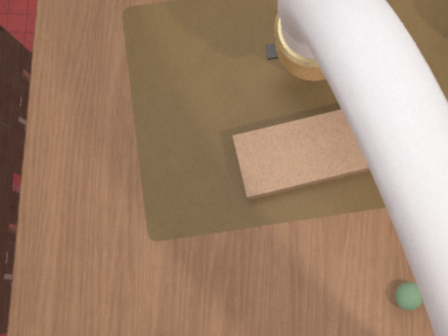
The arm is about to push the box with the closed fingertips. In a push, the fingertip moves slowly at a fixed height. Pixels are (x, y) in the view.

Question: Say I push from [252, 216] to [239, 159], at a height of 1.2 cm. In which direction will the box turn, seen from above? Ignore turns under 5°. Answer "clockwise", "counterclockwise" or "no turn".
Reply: clockwise
